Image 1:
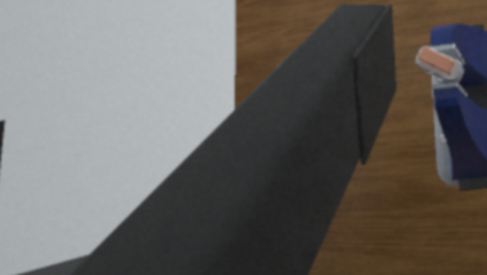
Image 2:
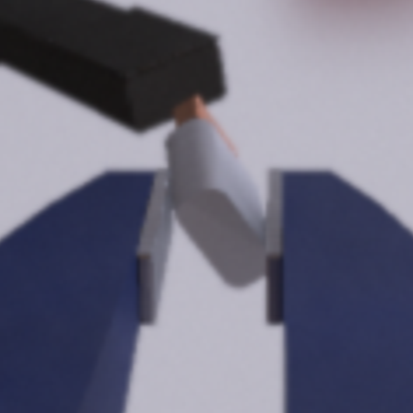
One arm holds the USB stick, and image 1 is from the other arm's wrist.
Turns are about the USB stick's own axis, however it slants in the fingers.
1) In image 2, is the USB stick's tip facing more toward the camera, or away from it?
Away
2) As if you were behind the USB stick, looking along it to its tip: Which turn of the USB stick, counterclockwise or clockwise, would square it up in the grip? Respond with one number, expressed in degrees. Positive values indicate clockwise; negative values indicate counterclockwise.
+31
